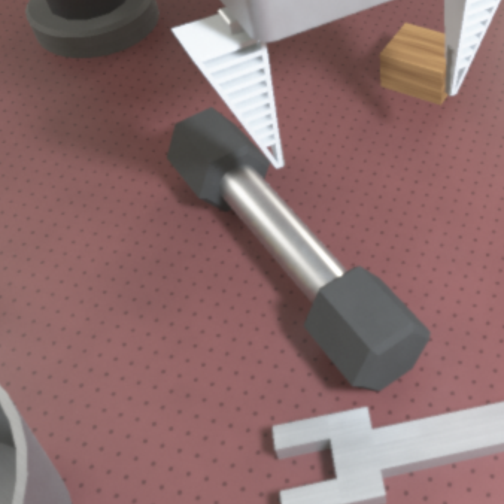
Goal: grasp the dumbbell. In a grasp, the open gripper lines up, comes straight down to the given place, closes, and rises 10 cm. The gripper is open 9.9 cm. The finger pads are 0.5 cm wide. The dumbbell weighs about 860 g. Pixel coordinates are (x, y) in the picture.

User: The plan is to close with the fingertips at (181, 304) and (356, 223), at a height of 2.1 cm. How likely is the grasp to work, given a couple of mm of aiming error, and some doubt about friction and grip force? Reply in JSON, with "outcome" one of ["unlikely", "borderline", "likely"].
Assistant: {"outcome": "borderline"}
